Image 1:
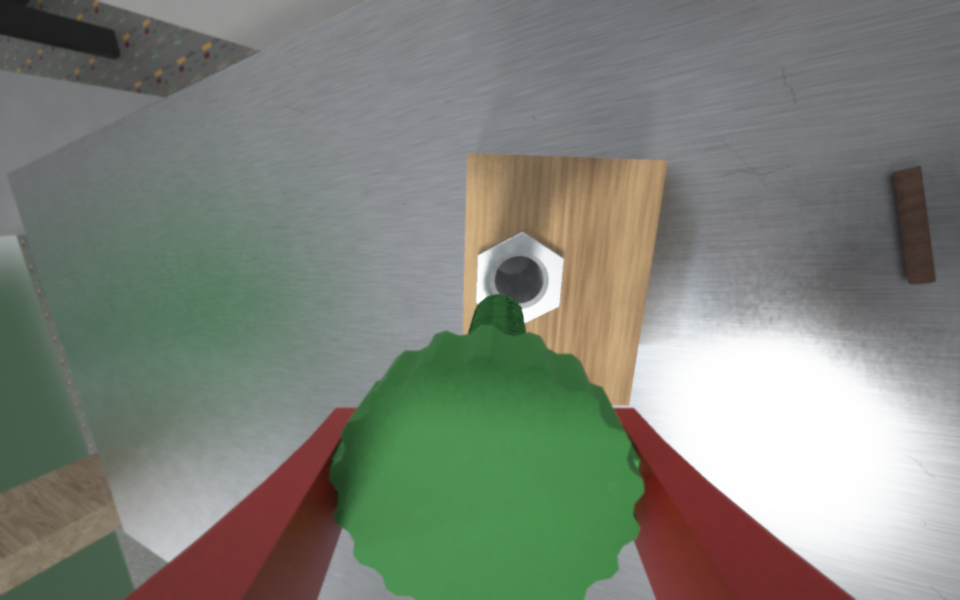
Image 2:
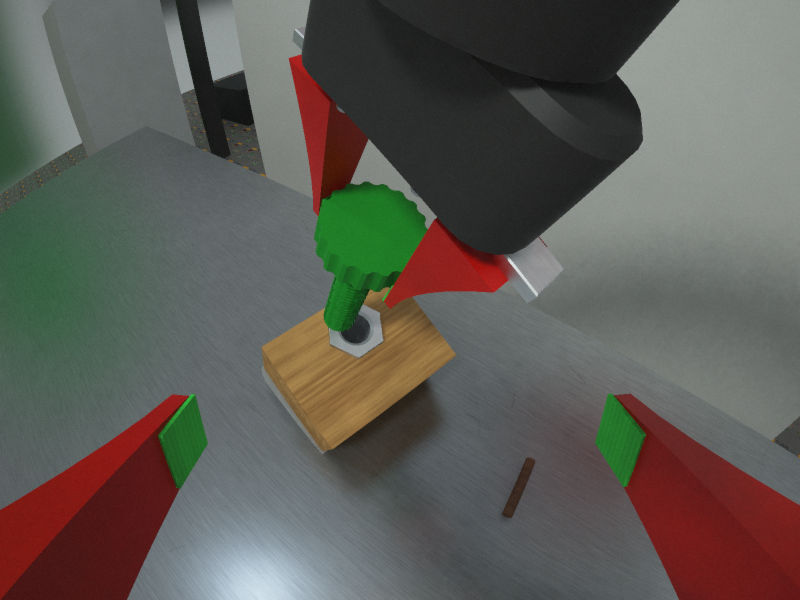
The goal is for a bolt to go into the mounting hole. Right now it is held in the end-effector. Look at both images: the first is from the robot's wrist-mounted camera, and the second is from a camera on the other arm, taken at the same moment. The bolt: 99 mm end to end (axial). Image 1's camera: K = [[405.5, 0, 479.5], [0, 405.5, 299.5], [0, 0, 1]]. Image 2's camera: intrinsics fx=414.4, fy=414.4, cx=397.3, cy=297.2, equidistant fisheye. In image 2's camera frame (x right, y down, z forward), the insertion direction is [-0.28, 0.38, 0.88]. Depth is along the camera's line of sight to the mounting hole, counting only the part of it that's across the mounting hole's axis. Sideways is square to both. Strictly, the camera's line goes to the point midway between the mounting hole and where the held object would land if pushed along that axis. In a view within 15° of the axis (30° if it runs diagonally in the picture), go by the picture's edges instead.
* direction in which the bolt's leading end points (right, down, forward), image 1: [0.07, -0.24, 0.97]
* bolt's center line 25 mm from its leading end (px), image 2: (345,300)
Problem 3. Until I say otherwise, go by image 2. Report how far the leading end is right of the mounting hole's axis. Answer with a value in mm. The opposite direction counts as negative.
-12.7
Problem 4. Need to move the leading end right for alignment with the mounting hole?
yes
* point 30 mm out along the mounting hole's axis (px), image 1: (525,301)
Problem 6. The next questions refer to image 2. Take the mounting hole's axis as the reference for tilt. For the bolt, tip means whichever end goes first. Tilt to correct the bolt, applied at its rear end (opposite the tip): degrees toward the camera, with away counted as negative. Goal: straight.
3°
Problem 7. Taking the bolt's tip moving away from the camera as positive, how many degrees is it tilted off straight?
-3°
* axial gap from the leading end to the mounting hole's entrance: 16.3 mm
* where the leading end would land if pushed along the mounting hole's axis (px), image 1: (497,305)
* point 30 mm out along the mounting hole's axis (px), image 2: (365,311)
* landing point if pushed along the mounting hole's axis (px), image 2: (335,325)
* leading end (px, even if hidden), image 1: (498,317)
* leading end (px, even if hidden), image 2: (338,317)
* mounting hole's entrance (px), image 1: (519,281)
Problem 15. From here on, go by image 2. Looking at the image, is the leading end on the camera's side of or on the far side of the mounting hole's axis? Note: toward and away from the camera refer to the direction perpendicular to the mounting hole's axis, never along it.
camera's side
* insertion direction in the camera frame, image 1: [0.03, -0.28, 0.96]
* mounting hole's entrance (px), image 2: (355,327)
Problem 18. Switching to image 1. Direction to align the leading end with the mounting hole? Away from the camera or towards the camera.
towards
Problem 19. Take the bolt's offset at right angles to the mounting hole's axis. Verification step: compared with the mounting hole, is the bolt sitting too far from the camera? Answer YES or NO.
YES
